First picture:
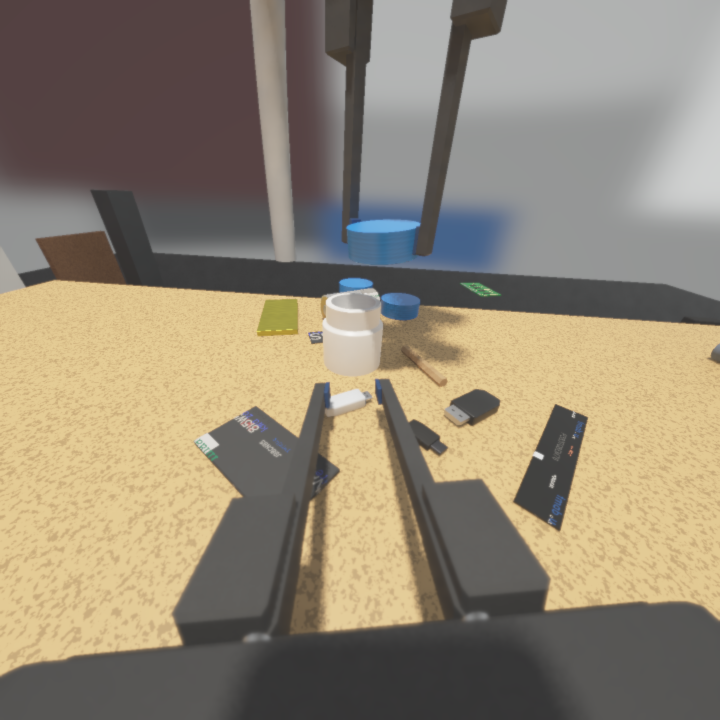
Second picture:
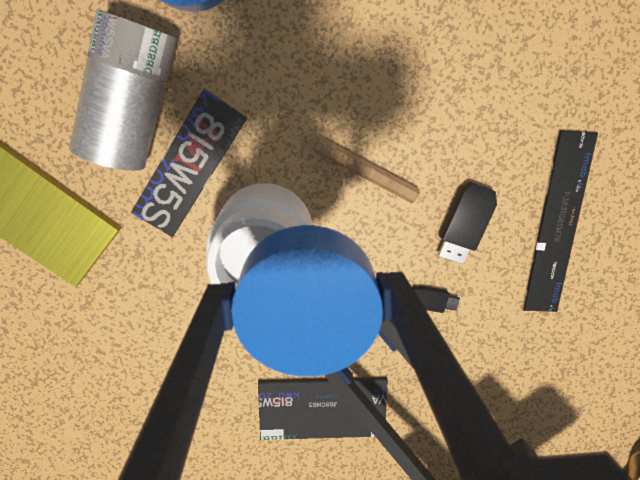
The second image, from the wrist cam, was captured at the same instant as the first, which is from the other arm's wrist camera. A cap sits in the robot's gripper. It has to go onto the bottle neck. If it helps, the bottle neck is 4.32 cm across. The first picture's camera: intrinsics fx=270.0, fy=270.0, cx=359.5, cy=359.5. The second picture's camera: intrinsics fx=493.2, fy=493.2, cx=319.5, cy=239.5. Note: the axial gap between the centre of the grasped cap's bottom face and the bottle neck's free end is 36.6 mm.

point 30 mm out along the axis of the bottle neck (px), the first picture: [354, 261]
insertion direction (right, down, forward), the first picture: [-0.04, 0.85, 0.52]
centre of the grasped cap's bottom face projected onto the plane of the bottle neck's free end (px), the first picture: [379, 306]
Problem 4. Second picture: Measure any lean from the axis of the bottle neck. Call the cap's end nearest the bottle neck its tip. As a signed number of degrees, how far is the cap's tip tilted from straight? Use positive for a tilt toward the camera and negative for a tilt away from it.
+6°
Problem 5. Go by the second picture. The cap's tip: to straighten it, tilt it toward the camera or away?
Away, by 6°.
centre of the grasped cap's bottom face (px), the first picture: [383, 255]
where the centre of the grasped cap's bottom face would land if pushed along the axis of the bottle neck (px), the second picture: [306, 252]
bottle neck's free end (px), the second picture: [257, 266]
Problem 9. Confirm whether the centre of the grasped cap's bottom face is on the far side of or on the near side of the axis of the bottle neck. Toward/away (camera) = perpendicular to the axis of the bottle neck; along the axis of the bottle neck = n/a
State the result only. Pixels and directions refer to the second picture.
near side
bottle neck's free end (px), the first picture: [353, 301]
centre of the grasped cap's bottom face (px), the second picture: [307, 287]
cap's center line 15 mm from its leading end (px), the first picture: [383, 231]
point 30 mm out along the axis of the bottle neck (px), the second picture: [251, 295]
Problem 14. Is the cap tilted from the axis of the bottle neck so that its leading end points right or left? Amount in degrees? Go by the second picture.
right, 1°
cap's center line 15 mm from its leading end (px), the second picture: [307, 310]
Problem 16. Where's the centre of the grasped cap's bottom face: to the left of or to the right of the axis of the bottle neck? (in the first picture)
right
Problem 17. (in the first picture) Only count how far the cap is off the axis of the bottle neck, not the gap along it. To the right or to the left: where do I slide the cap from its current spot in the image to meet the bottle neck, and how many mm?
To the left, 19.8 mm
